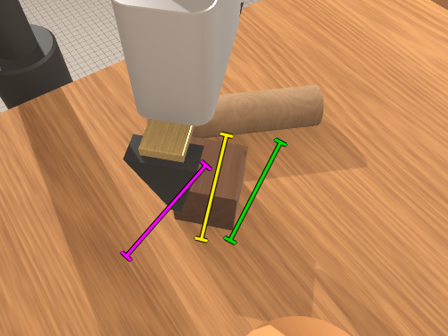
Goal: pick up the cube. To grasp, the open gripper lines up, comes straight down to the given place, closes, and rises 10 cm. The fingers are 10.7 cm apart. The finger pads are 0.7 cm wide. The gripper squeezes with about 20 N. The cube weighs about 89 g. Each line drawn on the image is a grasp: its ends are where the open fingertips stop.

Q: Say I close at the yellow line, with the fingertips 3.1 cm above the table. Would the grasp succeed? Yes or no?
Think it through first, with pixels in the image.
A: Open fingertips: (201, 239) and (226, 135)
Way in: clear.
The fingers overlap it by 2.2 cm from their tips.
Width at the pads: 5.2 cm
Once gripped, the pads press on it head-on.
Weight: about 89 g
Center of mass: (209, 184), 0.5 cm horizontally from the middle of where it's gripped
The pads can hold that.
Answer: Yes
